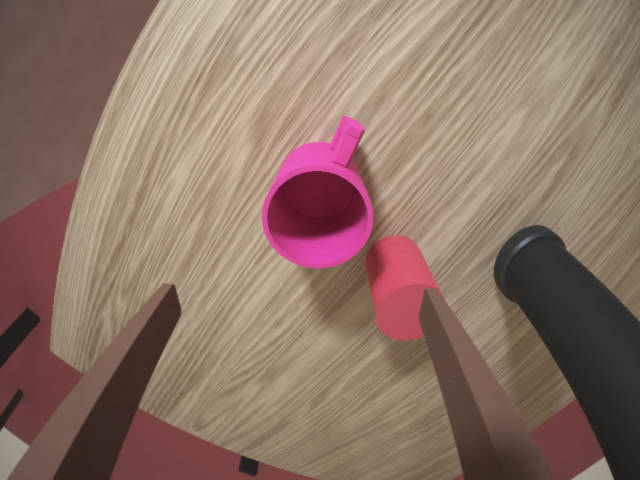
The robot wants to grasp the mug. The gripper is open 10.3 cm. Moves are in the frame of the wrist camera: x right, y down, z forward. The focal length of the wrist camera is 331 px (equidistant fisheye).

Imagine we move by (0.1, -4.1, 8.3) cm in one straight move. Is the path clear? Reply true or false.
true

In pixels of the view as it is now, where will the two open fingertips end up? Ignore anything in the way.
(230, 215) and (385, 216)

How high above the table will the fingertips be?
7.8 cm

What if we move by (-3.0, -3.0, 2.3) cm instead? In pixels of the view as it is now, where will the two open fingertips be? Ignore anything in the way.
(143, 229) and (345, 231)

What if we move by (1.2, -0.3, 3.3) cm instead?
(224, 283) and (424, 285)

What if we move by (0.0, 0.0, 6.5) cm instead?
(221, 280) and (389, 283)

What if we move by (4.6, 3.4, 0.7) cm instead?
(287, 373) and (500, 363)
